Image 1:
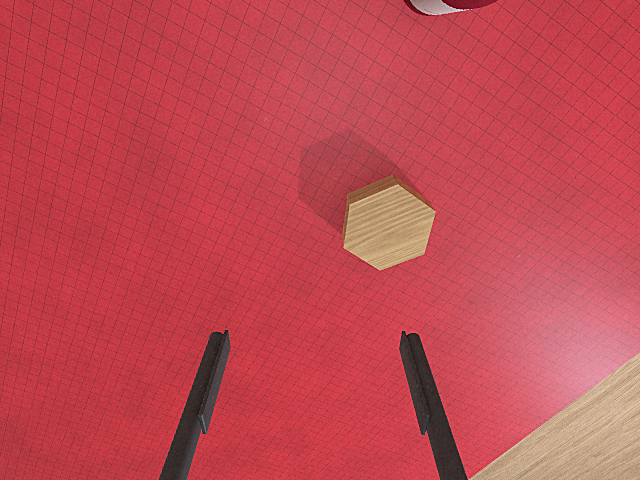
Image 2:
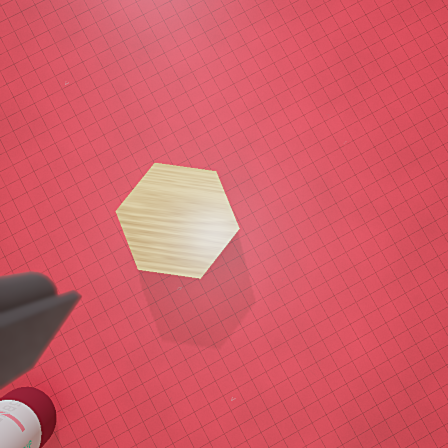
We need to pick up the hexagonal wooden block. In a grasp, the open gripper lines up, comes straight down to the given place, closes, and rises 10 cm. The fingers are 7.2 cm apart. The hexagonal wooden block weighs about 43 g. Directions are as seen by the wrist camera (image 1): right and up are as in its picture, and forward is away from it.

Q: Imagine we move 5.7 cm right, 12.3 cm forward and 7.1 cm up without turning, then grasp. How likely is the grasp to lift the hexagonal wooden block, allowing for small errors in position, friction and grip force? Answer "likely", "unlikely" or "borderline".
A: borderline
